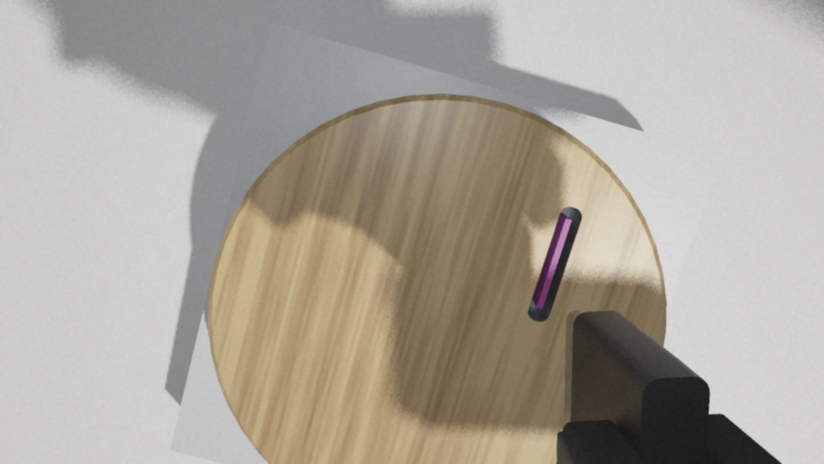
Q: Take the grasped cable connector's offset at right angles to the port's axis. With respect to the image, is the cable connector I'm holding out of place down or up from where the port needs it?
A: down
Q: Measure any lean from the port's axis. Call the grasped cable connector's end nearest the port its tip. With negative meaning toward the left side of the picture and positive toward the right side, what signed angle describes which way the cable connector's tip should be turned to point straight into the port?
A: +5°
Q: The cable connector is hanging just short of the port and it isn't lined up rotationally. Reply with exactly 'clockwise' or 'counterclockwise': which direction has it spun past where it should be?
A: counterclockwise
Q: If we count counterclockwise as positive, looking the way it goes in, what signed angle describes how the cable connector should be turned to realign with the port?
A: -17°
